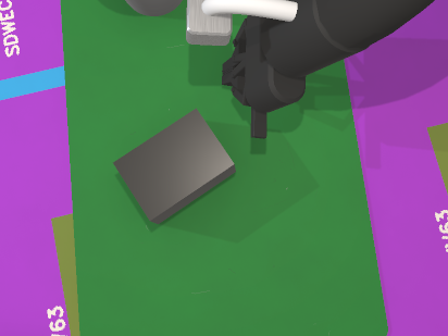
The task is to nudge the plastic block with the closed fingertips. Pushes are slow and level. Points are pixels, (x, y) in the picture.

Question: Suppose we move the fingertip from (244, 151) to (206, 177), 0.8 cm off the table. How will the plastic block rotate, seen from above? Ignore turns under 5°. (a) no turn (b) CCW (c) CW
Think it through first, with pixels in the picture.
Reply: In the picture, it goes mostly left.
The center of mass is at (176, 167).
The push's line passes below the center of mass.
Pushing left, below the center of mass, turns it clockwise.
Answer: c
